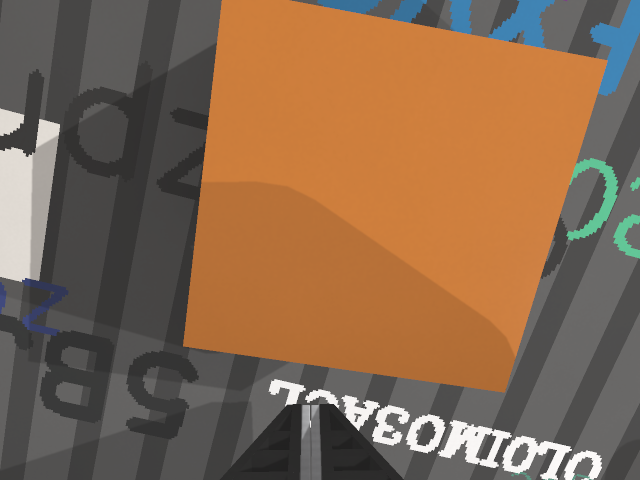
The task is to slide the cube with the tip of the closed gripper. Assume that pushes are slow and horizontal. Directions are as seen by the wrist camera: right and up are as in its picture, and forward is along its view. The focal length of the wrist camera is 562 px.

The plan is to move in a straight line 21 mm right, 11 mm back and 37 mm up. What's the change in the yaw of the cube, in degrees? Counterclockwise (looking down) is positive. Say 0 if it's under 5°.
12

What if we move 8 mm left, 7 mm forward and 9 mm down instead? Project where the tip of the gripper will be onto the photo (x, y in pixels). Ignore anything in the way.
[278, 455]

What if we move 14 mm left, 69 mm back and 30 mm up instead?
[174, 370]
